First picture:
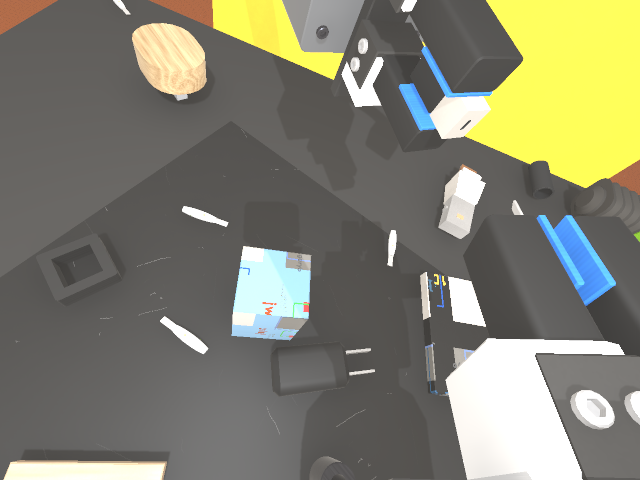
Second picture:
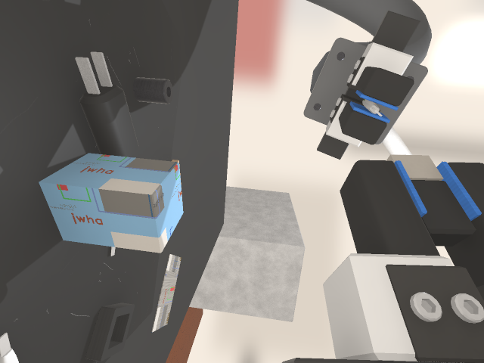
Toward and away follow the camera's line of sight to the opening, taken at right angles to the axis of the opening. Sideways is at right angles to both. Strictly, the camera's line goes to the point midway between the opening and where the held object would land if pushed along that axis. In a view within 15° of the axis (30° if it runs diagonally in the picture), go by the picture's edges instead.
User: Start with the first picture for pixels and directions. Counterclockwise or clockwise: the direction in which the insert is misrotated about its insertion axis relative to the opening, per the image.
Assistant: counterclockwise

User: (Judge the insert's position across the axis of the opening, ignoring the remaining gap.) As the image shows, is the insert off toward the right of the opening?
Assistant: Yes

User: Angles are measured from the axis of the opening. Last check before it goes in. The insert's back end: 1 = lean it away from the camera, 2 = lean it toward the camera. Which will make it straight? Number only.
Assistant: 1

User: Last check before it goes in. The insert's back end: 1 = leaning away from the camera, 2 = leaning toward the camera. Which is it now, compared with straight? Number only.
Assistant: 2

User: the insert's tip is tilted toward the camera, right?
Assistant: no
